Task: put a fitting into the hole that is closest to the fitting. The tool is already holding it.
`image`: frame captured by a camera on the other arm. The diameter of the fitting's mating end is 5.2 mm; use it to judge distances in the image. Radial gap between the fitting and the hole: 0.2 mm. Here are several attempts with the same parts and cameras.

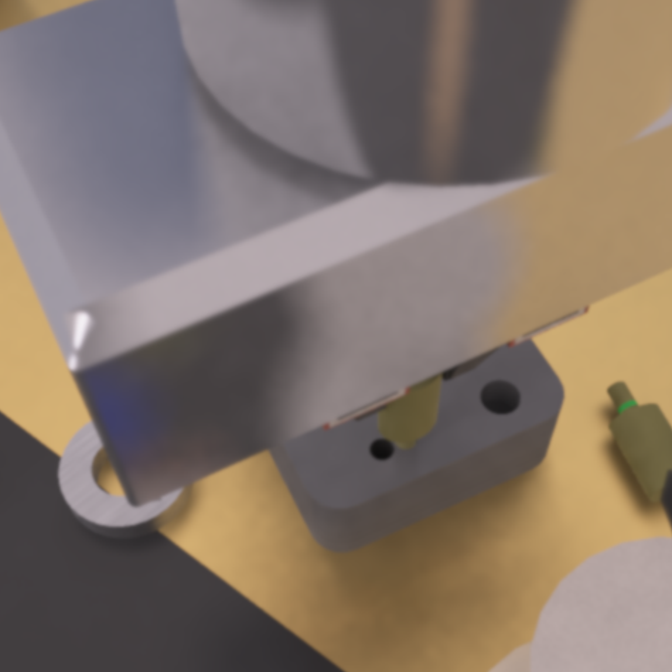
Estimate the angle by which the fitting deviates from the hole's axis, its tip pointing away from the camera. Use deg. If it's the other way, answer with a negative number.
0

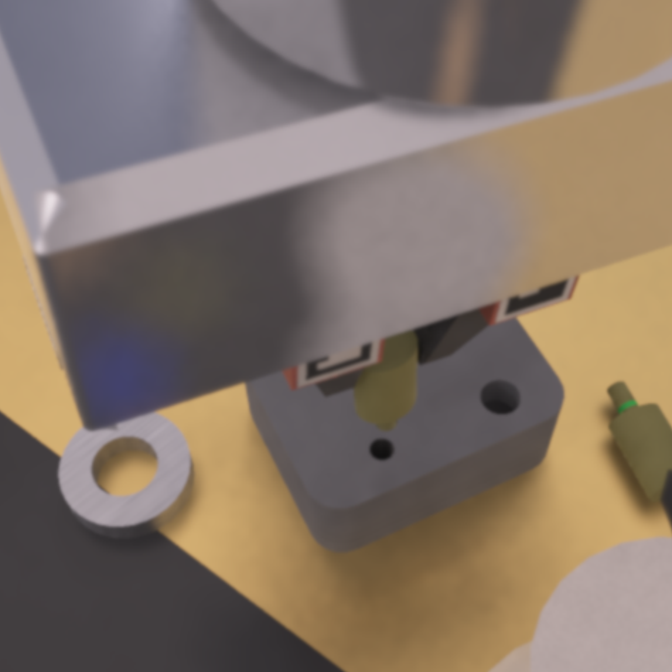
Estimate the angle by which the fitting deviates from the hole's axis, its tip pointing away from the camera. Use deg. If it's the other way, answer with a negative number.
1

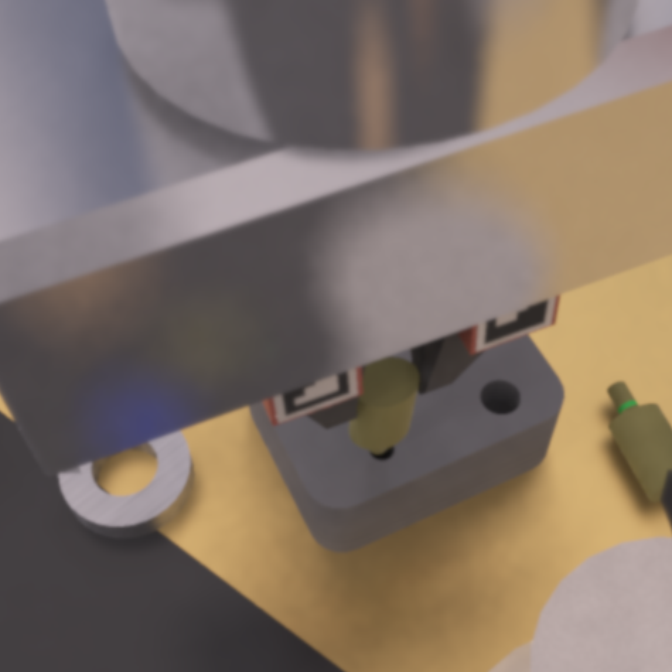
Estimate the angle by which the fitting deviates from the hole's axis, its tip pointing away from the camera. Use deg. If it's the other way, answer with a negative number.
4

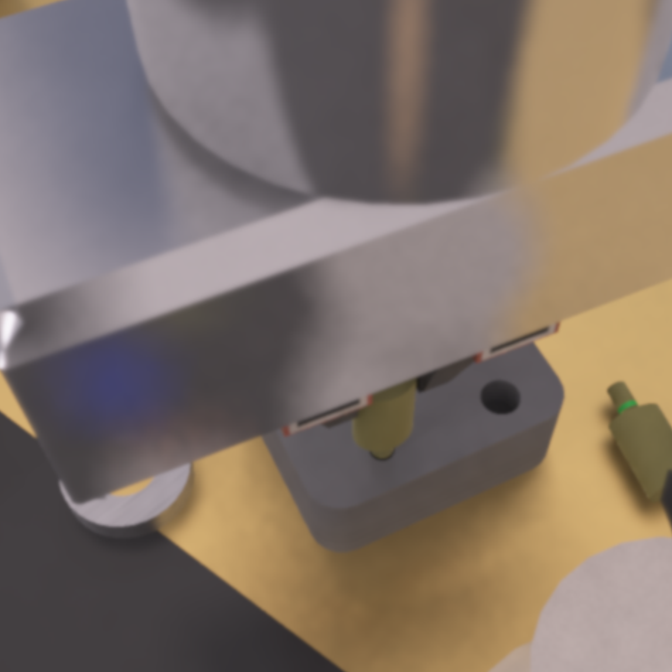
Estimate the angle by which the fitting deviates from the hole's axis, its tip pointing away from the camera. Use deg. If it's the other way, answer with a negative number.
0

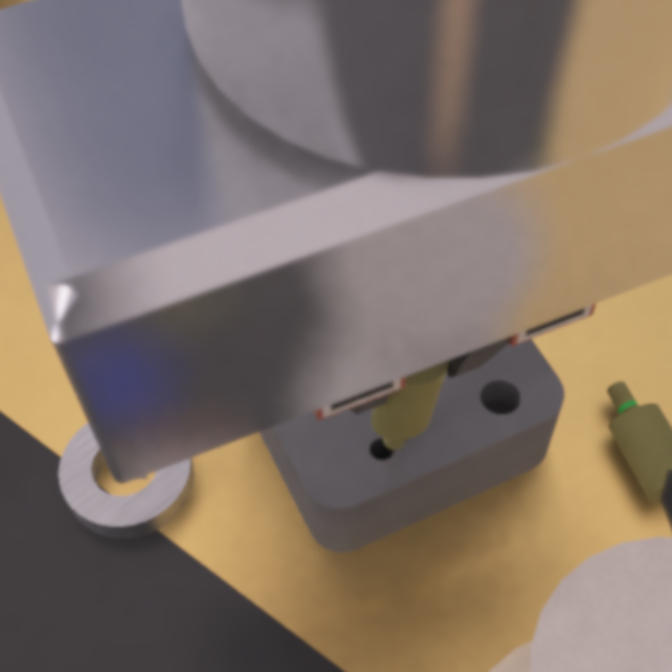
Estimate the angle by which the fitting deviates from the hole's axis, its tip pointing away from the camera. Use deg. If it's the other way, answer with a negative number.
-3

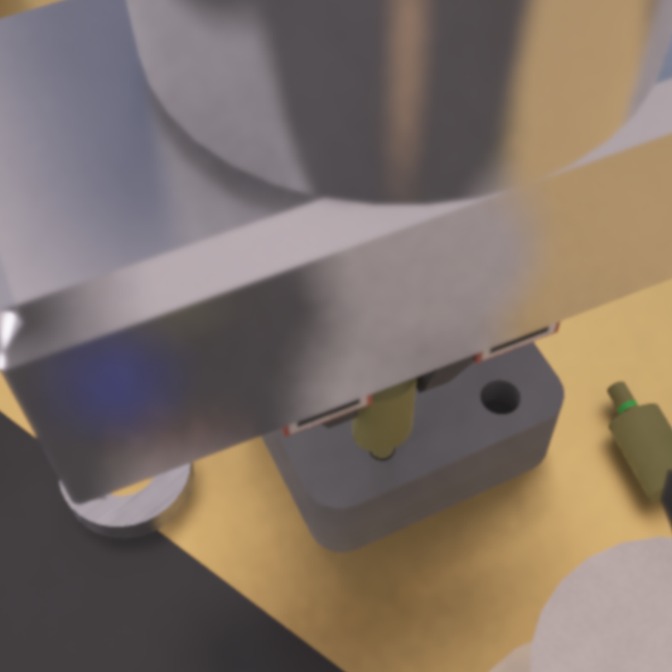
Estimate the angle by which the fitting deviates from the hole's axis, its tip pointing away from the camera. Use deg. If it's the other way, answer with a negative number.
0

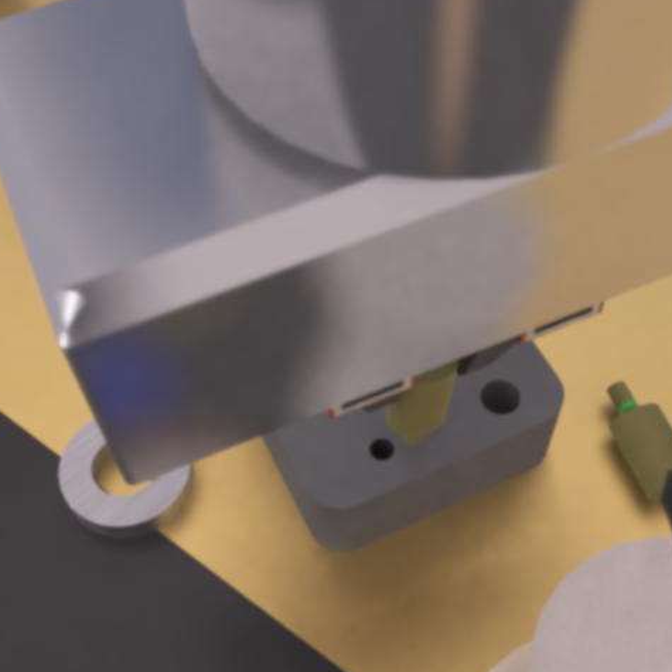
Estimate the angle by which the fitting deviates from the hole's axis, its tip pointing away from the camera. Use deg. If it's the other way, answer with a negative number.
-1

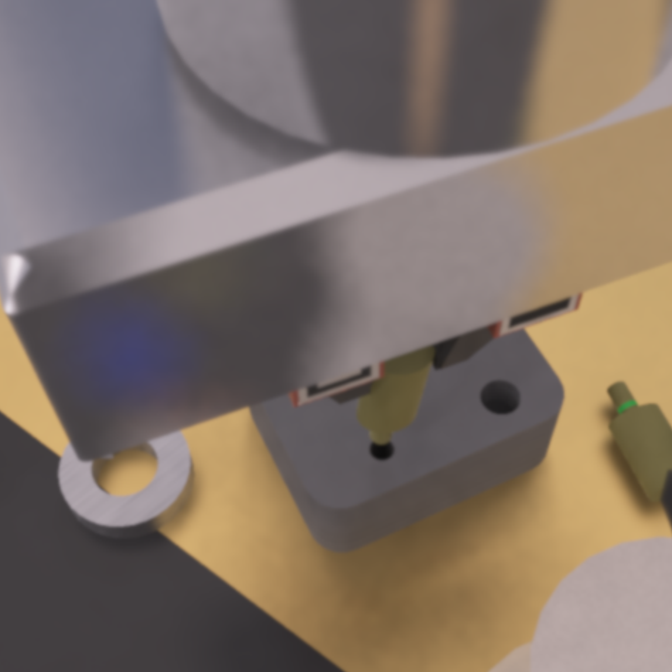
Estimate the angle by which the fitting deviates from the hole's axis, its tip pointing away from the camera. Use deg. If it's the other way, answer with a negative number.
-4
